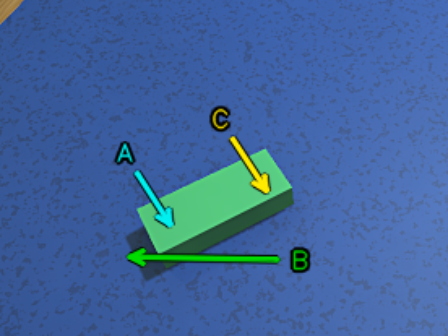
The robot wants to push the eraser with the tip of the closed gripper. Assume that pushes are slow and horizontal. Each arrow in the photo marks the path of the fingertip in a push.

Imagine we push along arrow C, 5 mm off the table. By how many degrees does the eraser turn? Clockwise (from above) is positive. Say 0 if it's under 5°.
45
